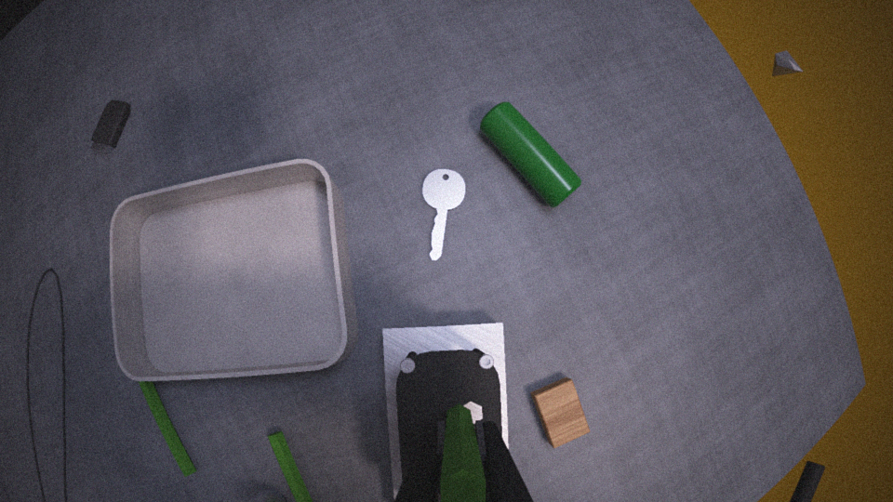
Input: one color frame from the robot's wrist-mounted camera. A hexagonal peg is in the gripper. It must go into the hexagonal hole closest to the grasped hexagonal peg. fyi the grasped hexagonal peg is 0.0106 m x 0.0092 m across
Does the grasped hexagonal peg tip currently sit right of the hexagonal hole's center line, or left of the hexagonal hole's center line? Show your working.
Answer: Tip at (458, 416), hexagonal hole at (471, 413)
Gap along the axis ≈ 7.4 mm
Pushed straight in, it lands at (457, 412)
Its miss has a component of 13.3 px left
Scale that way ≈ 2.4 px/mm
Offset = 13.3 / 2.4 = 5.5 mm
Answer: left

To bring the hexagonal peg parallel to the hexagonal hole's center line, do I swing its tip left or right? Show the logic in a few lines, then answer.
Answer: Tip at (458, 416)
50 mm back along its center line: (460, 449)
If it were straight, that would be at (469, 455)
The difference has a component of 8.7 px left
At about 3.51 px/mm, that's 8.7 / 3.51 = 2.5 mm
Its back end leans asin(2.5 / 50) = 3° that way, so its tip points right
Answer: left

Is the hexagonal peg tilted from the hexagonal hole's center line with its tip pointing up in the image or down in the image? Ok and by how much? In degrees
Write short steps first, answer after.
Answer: Tip at (458, 416)
50 mm back along its center line: (460, 449)
If it were straight, that would be at (469, 455)
The difference has a component of 6.6 px up in the image
At about 3.22 px/mm, that's 6.6 / 3.22 = 2.0 mm
Its back end leans asin(2.0 / 50) = 2° that way, so its tip points down in the image
Answer: down, 2°

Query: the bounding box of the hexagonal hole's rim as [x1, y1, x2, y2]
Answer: [459, 402, 482, 425]

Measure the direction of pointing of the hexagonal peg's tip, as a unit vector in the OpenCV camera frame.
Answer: [0.01, 0.20, 0.98]

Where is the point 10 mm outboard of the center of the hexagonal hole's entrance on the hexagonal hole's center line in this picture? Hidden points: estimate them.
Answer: (473, 419)

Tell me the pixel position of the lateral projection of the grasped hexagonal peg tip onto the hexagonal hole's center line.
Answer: (472, 418)
